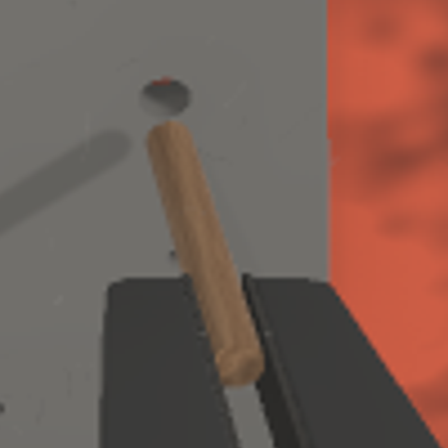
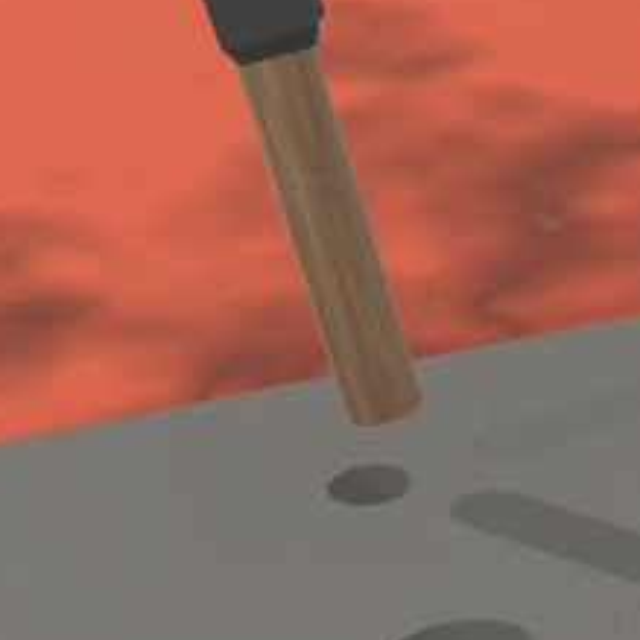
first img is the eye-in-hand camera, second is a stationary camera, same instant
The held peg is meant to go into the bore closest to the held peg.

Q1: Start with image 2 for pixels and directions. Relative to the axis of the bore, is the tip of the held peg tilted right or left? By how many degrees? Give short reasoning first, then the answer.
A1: Tip at x=385, y=408
20 mm back along its center line: x=284, y=86
If it were straight, that would be at x=343, y=84
The difference has a component of 58.8 px left
At about 17.96 px/mm, that's 58.8 / 17.96 = 3.3 mm
Its back end leans asin(3.3 / 20) = 9° that way, so its tip points right
Answer: 9° right

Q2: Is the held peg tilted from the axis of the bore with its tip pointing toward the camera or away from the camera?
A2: toward

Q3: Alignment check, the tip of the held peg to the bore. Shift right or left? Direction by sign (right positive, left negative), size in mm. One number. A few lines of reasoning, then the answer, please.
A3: Tip at x=385, y=408, bore at x=370, y=484
Gap along the axis ≈ 4.7 mm
Pushed straight in, it lands at x=394, y=480
Its miss has a component of 24.2 px right
Scale that way ≈ 17.08 px/mm
Offset = 24.2 / 17.08 = 1.4 mm
Answer: -1.4

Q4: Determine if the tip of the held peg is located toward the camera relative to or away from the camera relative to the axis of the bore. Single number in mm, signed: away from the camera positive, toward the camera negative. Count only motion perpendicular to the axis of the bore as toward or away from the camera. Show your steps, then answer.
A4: Image 2: tip at x=385, y=408, bore at x=370, y=484
Image 1: tip at x=168, y=141, bore at x=164, y=98
Let g be the gap along the axis, d the offset away from image 2's camera, and s the offset to the right in image 2
s ≈ 1.4 mm
In image 2 it looks 4.3 mm out along the axis: 0.89 g + 0.45 d = 4.3
In image 1 it looks 0.0 mm across the axis (right is positive): 0.98 d - 0.18 s = 0.0
Solving: g = 4.7 mm, d = 0.3 mm
Answer: 0.3

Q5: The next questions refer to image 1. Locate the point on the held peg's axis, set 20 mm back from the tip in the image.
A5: x=205, y=262

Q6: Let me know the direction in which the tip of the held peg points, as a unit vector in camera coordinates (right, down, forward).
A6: [0.00, -0.55, 0.84]

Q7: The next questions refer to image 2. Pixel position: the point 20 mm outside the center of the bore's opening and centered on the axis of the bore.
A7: x=328, y=167

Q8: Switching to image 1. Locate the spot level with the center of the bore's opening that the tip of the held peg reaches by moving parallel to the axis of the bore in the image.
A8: x=165, y=109
